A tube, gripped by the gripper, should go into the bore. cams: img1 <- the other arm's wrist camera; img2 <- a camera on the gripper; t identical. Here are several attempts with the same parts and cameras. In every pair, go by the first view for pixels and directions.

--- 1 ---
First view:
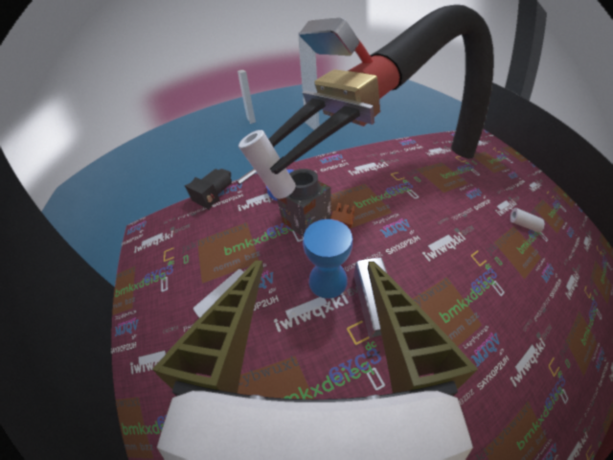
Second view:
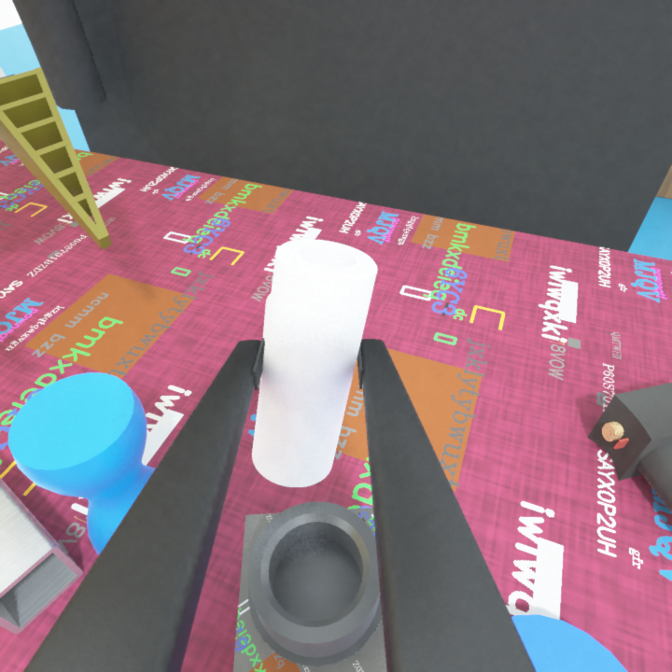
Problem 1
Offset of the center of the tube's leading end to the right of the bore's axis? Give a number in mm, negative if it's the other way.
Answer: -21.4
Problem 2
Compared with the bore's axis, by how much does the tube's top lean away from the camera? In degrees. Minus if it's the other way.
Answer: -1
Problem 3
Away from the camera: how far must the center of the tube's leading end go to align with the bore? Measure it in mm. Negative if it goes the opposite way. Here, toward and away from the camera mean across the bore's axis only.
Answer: 25.7
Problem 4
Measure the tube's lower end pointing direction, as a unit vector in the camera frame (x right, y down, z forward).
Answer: [0.36, 0.55, 0.75]

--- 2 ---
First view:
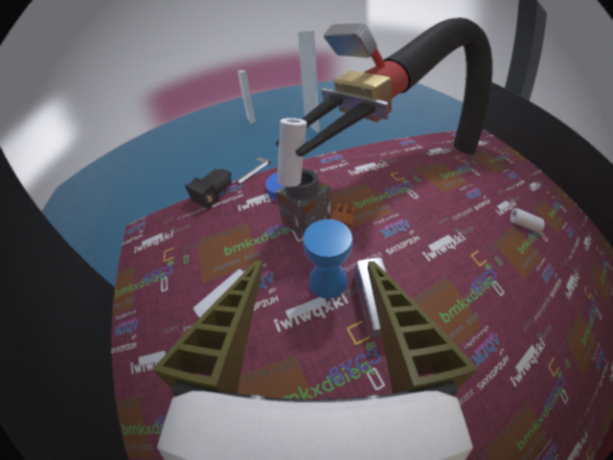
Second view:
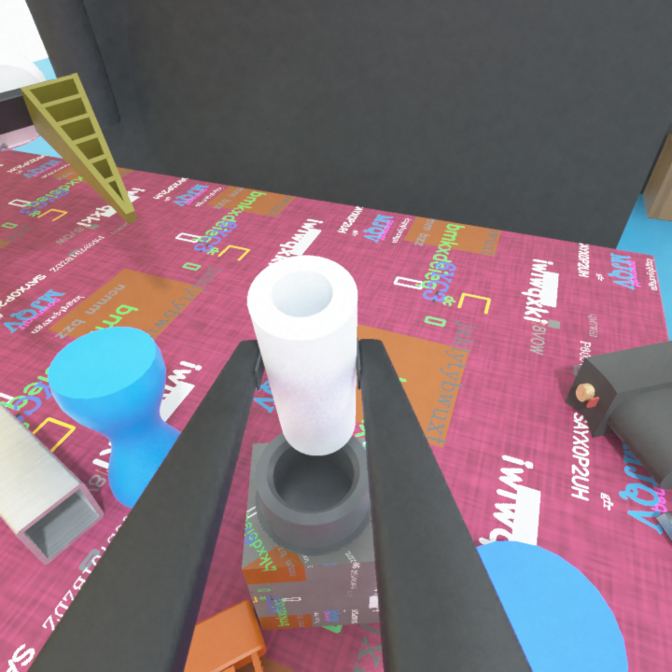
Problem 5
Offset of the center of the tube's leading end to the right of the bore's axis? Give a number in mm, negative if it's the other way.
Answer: -14.9
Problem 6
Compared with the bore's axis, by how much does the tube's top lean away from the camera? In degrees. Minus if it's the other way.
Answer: 7
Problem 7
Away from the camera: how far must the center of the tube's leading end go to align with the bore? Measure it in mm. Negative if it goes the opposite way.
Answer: 9.5
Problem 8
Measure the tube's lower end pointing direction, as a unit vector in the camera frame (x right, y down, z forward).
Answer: [-0.11, 0.75, 0.65]

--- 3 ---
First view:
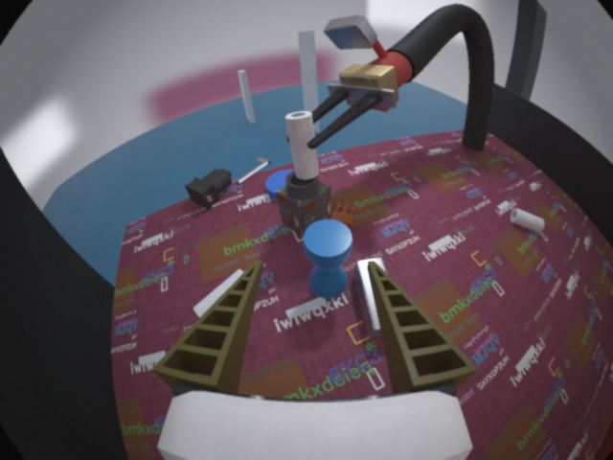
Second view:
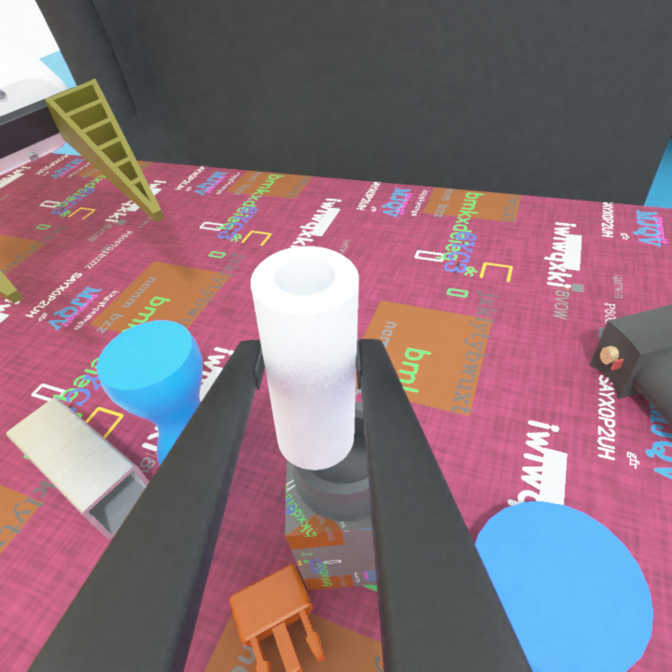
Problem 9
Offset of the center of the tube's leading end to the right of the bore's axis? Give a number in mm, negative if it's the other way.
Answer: 7.4
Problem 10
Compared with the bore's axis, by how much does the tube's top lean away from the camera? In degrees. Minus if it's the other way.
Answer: 4
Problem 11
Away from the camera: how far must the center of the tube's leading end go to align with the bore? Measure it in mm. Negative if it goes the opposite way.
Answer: 5.9
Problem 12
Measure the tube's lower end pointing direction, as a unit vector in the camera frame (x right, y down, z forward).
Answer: [0.12, 0.69, 0.72]
